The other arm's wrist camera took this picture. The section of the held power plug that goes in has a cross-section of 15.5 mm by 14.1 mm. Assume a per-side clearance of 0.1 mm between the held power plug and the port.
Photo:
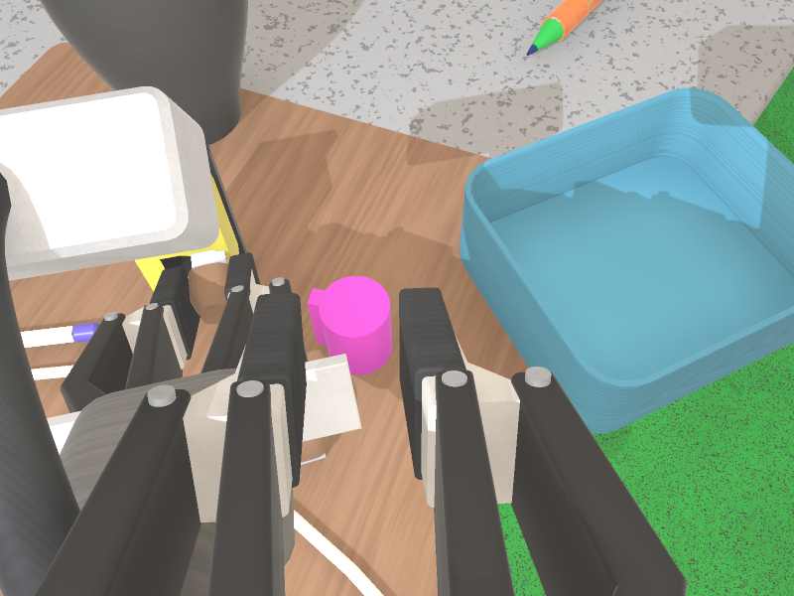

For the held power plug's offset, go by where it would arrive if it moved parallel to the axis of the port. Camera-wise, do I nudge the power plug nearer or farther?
farther
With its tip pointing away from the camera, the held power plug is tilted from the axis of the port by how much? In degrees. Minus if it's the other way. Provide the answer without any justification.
0.0
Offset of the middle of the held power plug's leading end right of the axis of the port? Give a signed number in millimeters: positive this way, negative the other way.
13
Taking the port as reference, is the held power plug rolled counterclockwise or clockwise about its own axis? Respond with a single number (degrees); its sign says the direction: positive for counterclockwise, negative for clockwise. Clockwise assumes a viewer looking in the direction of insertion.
0.9
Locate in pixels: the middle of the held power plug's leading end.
[211, 260]
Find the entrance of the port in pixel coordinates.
[181, 266]
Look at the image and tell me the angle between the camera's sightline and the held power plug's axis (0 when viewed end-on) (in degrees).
53.3
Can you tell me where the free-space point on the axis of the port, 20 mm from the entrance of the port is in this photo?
[184, 304]
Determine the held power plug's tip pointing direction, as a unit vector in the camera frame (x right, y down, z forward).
[-0.22, -0.82, 0.52]
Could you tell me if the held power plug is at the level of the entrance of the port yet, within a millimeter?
Yes
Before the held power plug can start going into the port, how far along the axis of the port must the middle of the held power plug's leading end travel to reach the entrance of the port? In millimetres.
0 mm
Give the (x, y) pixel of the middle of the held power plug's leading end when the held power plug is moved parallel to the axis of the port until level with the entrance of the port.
[211, 260]
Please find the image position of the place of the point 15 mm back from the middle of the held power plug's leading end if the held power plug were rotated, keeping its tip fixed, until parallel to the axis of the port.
[214, 288]
